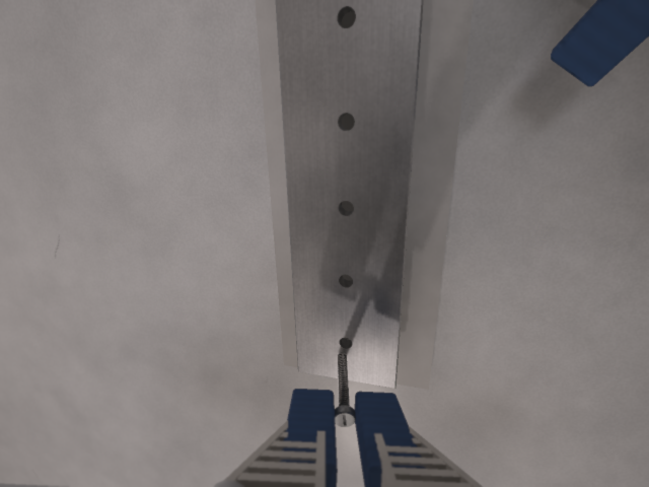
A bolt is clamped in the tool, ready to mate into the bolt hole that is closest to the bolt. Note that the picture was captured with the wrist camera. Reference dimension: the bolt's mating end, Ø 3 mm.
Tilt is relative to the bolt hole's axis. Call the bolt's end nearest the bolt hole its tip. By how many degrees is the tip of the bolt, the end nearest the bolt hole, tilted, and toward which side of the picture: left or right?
14° to the left
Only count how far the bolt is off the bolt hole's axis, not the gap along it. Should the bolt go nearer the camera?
Yes
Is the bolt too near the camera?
No
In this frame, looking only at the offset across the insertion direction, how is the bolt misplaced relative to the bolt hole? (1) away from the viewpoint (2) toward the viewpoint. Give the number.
1
